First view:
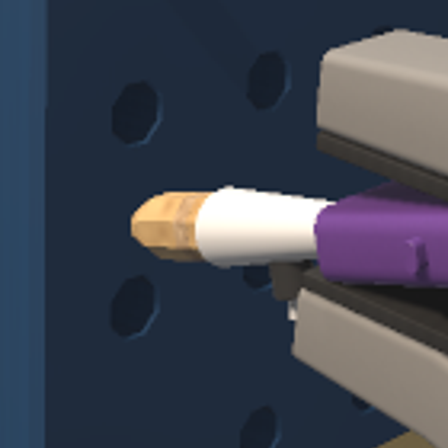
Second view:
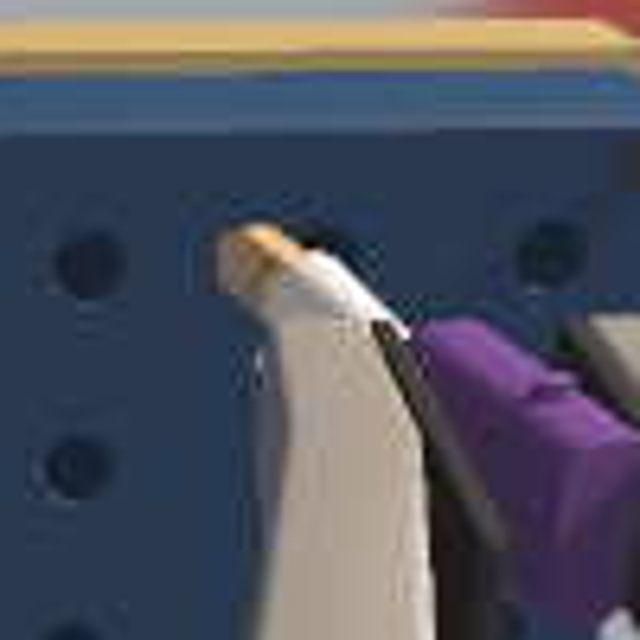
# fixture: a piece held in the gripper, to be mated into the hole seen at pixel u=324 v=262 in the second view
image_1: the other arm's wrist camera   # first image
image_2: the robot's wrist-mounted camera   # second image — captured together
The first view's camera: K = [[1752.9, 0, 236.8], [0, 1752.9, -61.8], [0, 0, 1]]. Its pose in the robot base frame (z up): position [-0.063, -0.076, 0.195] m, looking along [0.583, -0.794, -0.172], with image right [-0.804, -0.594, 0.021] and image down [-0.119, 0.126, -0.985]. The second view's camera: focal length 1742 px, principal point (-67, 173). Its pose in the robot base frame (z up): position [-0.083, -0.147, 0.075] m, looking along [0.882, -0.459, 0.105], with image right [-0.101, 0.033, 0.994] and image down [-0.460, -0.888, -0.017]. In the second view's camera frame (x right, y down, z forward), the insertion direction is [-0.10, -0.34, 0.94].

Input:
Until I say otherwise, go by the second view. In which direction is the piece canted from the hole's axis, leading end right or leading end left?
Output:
left
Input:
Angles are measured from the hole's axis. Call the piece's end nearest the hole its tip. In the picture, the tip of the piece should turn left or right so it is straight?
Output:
right
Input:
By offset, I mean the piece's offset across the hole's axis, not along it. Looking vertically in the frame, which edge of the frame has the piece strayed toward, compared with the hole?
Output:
The top edge
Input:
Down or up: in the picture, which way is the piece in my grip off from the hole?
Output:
up
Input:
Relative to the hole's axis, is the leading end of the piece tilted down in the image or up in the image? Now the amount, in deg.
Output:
up, 1°
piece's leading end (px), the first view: (142, 225)
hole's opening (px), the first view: (137, 113)
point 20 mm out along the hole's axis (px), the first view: (253, 148)
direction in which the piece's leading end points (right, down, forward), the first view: [-0.72, 0.10, 0.69]
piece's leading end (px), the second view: (234, 246)
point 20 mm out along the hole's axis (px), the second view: (390, 343)
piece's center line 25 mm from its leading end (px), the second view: (369, 353)
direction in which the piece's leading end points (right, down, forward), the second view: [-0.33, -0.34, 0.88]
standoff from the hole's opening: 6.1 mm
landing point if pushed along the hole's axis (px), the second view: (218, 225)
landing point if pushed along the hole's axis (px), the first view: (109, 213)
